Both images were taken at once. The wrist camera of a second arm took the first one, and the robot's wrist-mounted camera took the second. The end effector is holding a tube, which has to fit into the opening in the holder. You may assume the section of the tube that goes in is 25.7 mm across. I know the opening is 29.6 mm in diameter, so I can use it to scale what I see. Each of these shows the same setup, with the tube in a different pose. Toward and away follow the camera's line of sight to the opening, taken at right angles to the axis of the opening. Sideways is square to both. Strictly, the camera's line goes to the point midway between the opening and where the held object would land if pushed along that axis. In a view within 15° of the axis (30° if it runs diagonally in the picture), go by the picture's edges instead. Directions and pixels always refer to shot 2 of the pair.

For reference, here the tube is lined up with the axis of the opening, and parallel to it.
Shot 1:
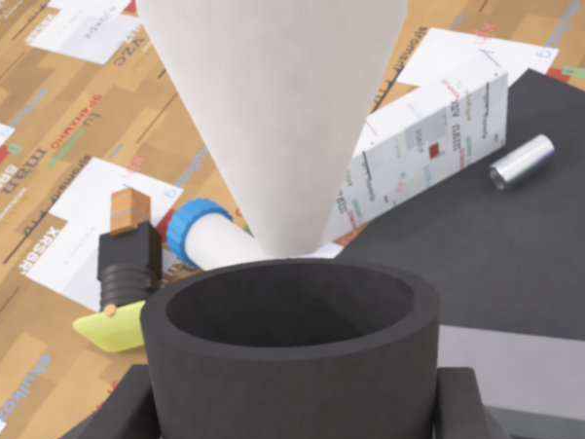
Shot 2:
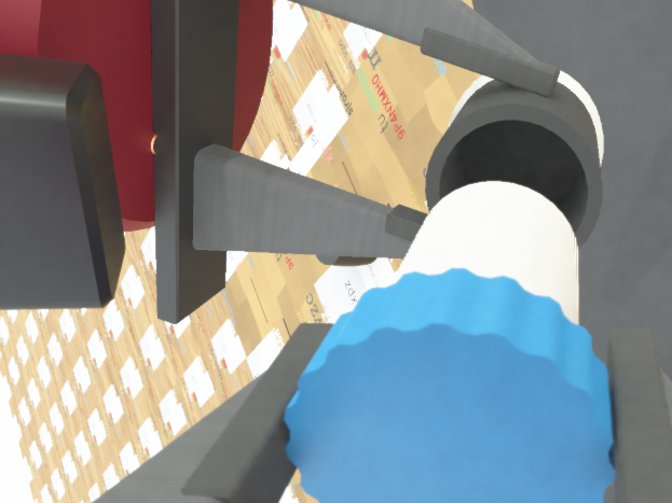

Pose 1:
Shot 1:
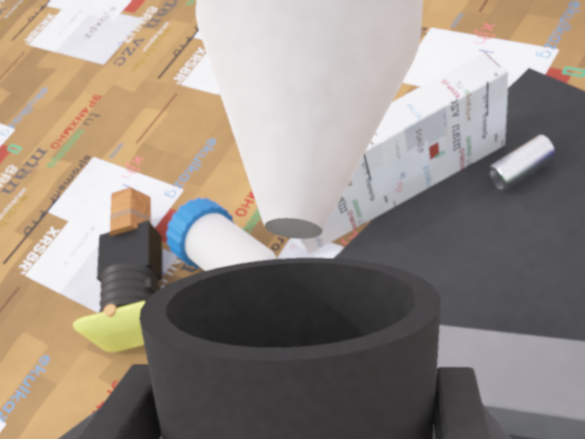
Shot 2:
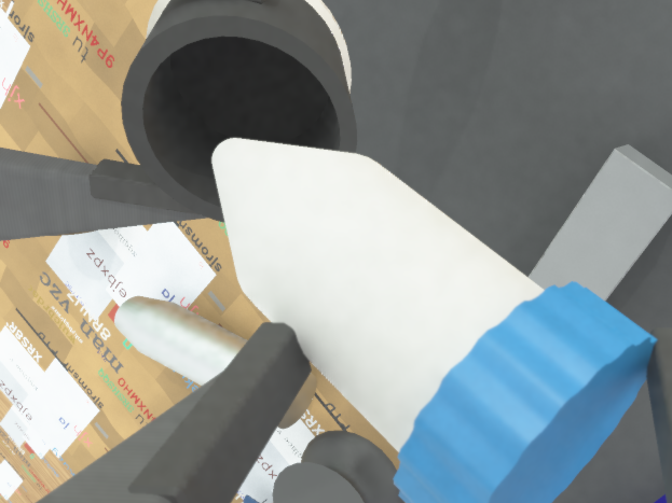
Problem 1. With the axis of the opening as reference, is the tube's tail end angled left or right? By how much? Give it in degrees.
Right, 33.4°
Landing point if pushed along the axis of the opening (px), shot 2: x=235, y=135

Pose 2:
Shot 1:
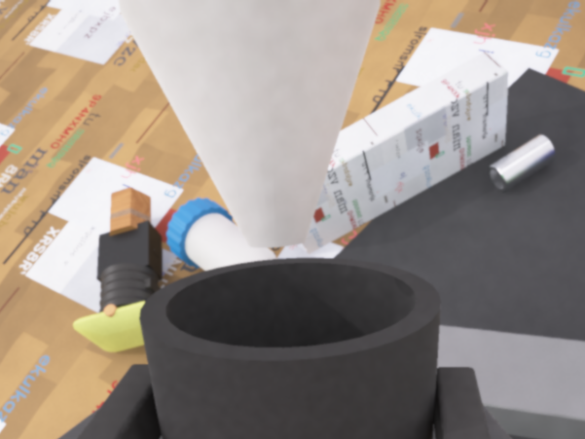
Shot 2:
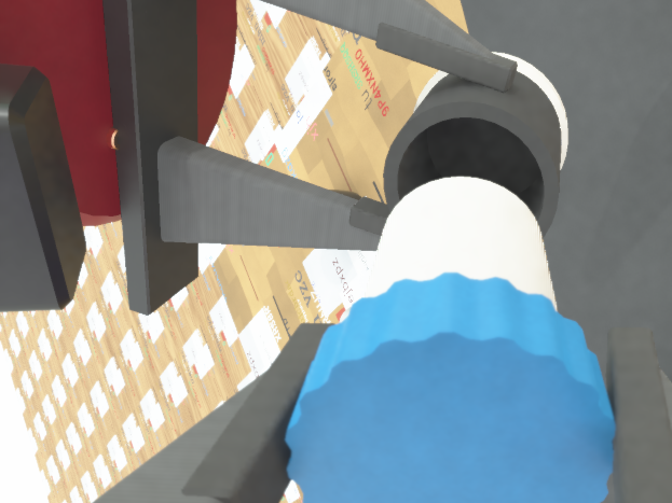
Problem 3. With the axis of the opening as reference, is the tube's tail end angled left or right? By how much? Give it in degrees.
Right, 6.8°
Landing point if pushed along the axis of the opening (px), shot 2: x=469, y=185

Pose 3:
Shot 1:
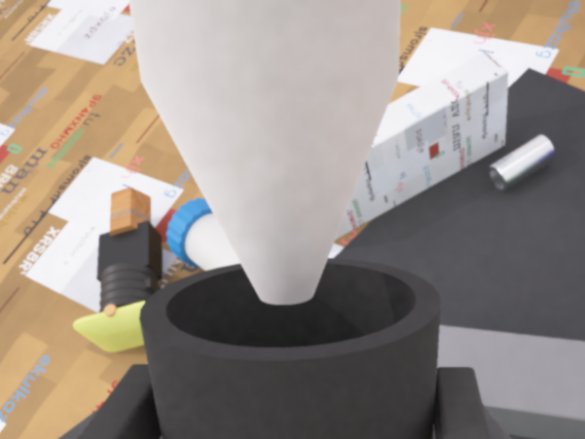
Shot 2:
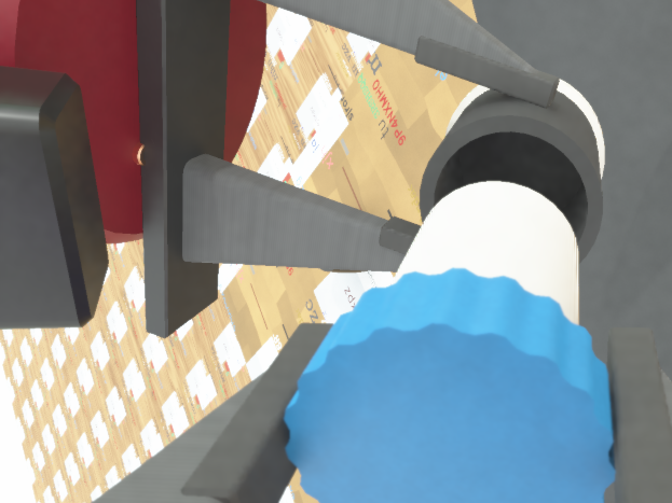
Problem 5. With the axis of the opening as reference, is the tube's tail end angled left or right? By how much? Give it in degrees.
Right, 0.4°
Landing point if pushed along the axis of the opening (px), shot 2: x=510, y=206

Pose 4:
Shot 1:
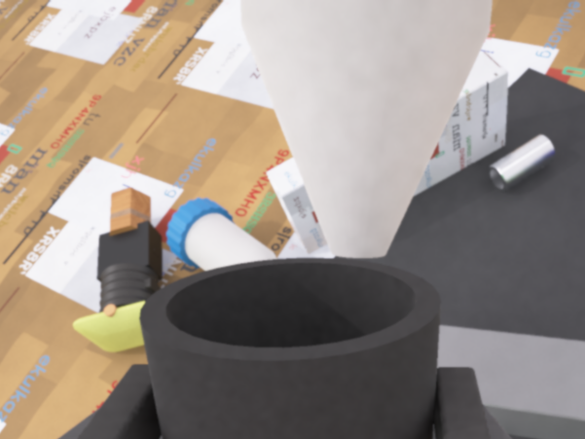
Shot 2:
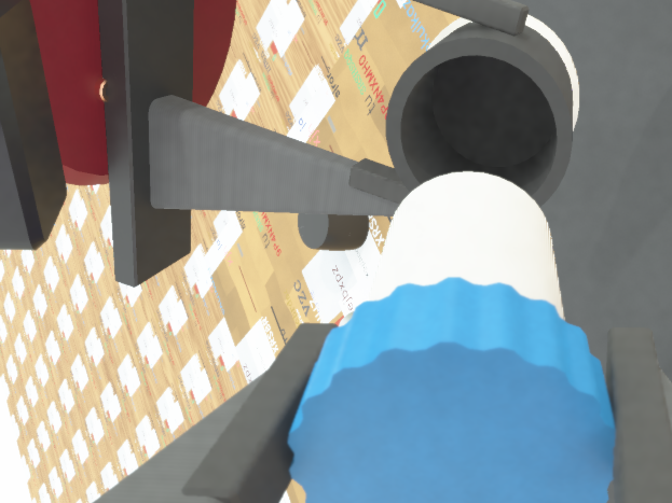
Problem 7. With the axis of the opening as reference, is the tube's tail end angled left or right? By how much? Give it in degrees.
Right, 7.3°
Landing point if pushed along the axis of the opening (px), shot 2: x=477, y=181
